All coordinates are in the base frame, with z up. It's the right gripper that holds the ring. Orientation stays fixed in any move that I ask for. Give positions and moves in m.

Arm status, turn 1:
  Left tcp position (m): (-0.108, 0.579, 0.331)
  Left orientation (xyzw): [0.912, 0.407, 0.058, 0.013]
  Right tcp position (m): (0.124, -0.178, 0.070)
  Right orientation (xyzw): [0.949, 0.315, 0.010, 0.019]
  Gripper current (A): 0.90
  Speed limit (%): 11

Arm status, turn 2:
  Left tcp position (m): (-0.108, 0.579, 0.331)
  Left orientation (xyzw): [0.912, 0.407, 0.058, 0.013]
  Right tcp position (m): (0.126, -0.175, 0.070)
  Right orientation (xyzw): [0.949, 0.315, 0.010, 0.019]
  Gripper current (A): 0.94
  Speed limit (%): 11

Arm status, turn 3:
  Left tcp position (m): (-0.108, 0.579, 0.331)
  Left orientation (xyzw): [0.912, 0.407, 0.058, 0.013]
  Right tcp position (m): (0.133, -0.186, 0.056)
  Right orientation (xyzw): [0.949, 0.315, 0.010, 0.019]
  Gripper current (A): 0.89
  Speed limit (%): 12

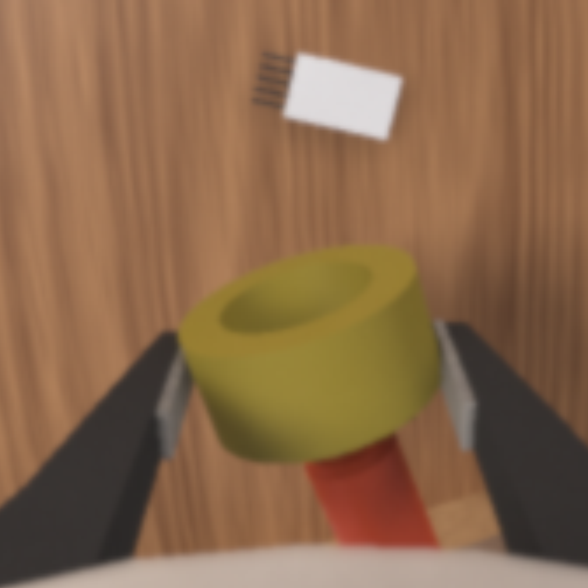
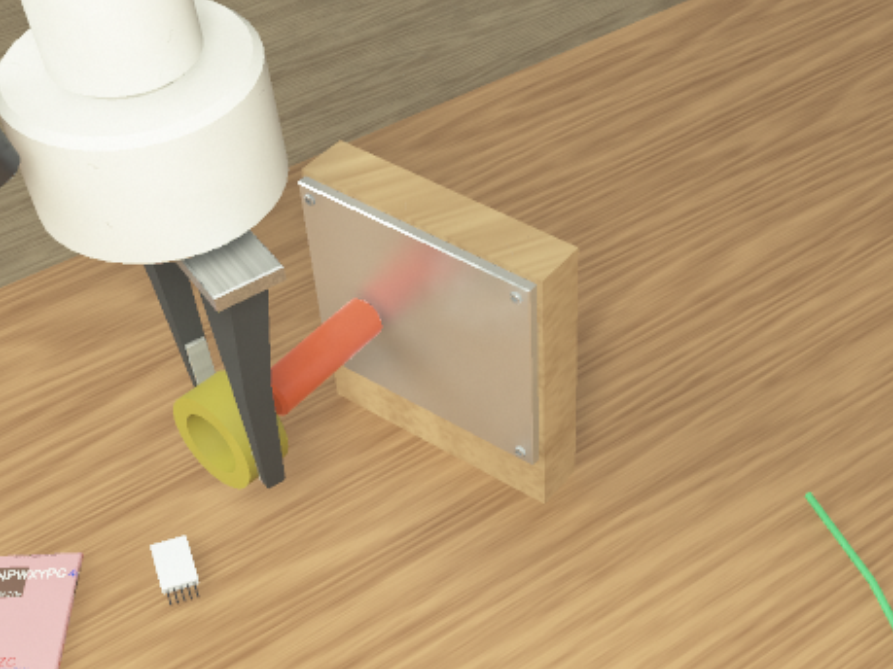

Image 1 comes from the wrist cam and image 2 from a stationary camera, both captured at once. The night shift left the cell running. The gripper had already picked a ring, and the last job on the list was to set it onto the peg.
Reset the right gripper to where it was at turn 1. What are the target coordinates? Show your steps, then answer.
Now at (0.133, -0.186, 0.056)
Move by (-0.009, 0.008, 0.014)
x: 0.133 - 0.009 = 0.124
y: -0.186 + 0.008 = -0.178
z: 0.056 + 0.014 = 0.070
Answer: (0.124, -0.178, 0.070)
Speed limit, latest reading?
12%
